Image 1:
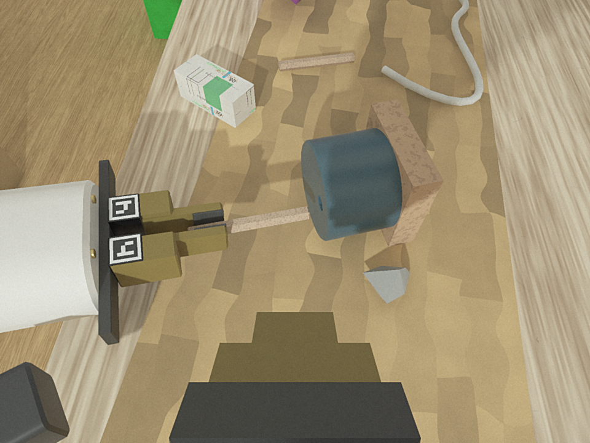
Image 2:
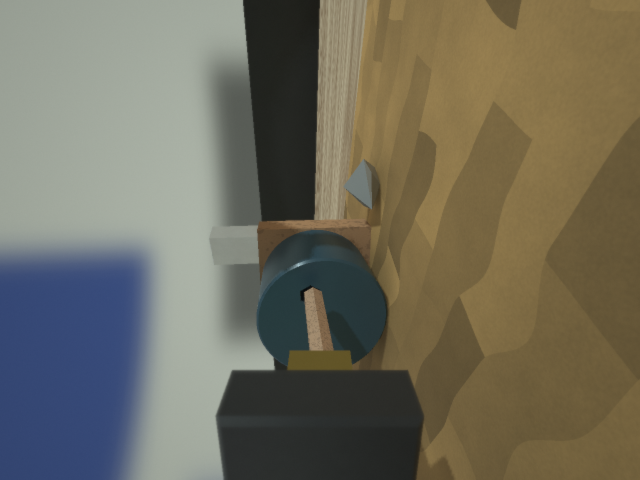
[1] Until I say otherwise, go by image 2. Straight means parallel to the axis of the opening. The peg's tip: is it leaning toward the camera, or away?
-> toward

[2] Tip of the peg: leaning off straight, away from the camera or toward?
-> Toward

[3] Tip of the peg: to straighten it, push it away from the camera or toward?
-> Away

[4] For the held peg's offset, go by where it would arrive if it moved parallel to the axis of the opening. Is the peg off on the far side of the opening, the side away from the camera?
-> No

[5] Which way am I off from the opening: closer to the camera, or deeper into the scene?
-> Closer to the camera.

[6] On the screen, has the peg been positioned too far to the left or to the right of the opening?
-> It has been positioned too far to the right.

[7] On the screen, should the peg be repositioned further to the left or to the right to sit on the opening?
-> It should be repositioned further to the left.

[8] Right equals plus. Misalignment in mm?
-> 1.0 mm
